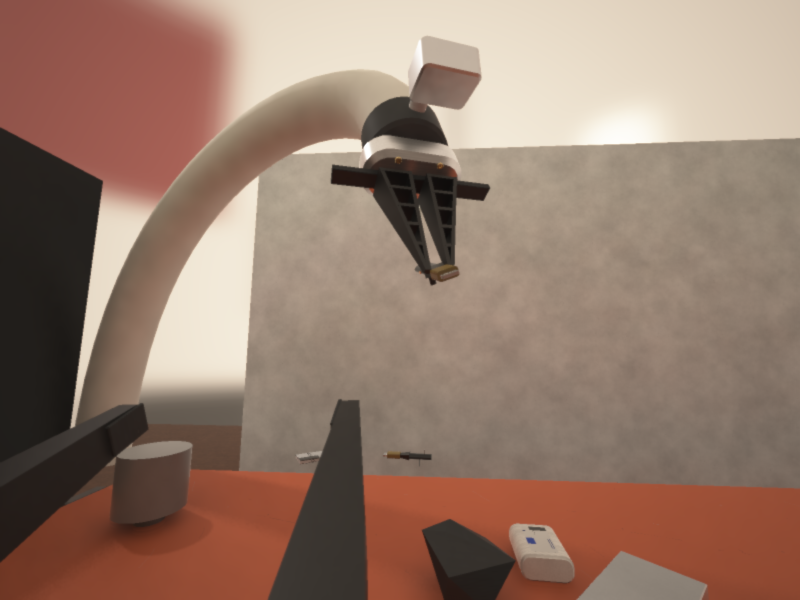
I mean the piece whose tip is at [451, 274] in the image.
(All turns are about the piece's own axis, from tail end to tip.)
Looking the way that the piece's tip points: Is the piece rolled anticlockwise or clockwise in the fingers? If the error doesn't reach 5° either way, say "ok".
Clockwise
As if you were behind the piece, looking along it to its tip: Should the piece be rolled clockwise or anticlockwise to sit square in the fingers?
Anticlockwise
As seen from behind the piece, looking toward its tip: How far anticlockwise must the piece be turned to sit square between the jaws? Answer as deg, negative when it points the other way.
21.5
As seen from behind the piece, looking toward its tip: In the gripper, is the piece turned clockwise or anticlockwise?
Clockwise
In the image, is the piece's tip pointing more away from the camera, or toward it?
Toward
